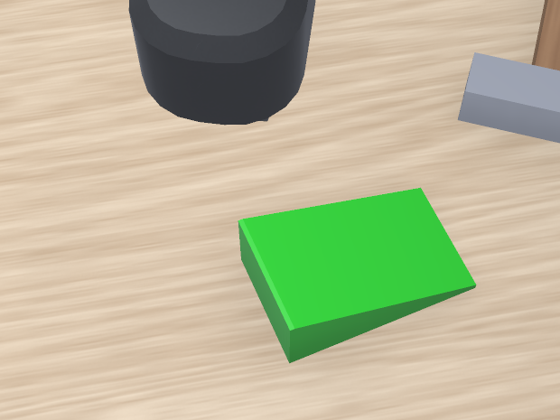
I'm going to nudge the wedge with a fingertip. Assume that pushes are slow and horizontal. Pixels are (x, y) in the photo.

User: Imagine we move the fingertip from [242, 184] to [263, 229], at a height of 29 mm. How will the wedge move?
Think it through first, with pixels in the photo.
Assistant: In the photo, it goes mostly down.
The center of mass is at [332, 271]. Projected to the push's height, it's at [334, 253].
The push's line passes left of the center of mass.
Pushing down, left of the center of mass, turns it counterclockwise.
Answer: It slides, and turns counterclockwise by about 10° (seen from above).
